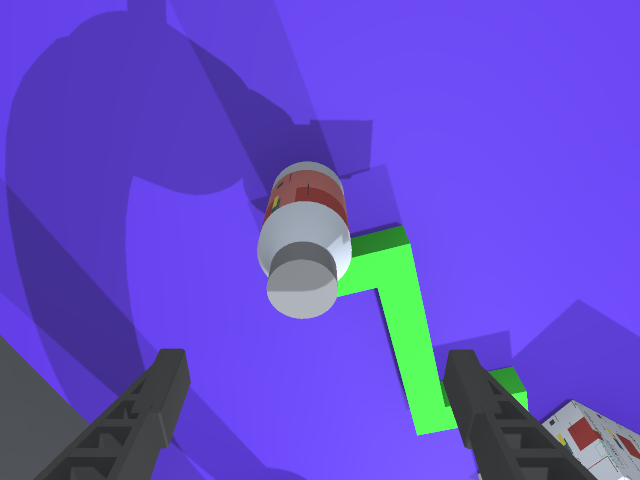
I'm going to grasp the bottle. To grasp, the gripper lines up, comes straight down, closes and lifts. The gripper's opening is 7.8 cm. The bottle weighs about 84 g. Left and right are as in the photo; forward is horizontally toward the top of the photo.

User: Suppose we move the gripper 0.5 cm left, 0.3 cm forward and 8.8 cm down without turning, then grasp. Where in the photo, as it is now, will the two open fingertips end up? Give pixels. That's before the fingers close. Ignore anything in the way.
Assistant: (226, 227) and (387, 228)

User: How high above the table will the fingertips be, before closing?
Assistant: 5.1 cm

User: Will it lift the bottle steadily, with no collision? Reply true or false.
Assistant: true
